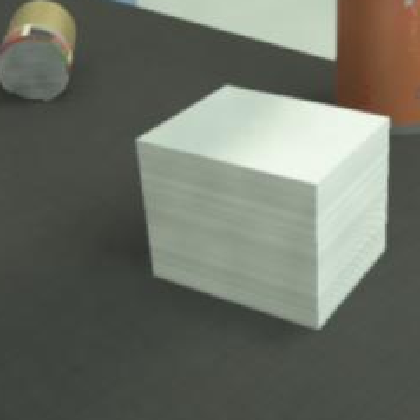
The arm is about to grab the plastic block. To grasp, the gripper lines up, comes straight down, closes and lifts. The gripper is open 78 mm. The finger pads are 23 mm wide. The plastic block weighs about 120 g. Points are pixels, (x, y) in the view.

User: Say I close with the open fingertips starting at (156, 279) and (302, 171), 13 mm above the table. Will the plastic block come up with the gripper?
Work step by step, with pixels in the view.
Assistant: Way in: clear.
The fingers overlap it by 35 mm from their tips.
Width at the pads: 48 mm
Once gripped, the pads press on it head-on.
Weight: about 120 g
Center of mass: (268, 198), 12 mm horizontally from the middle of where it's gripped
The pads can hold that.
Answer: Yes
